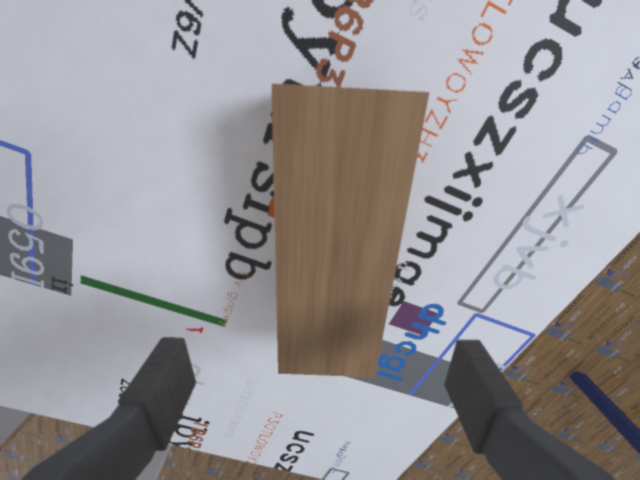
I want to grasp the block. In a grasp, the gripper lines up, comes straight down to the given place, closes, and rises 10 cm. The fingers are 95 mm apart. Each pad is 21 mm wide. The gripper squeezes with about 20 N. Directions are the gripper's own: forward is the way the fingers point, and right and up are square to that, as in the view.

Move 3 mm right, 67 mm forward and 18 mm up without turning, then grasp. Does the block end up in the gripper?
Yes.

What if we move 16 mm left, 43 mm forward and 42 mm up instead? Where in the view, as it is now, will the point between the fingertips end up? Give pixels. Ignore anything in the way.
[284, 214]

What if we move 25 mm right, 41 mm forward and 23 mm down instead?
[367, 330]

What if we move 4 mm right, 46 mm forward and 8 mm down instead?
[329, 301]

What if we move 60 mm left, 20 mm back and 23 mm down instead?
[144, 457]

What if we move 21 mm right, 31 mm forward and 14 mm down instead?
[363, 331]

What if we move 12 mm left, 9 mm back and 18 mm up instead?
[282, 344]

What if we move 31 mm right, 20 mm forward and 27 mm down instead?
[386, 368]
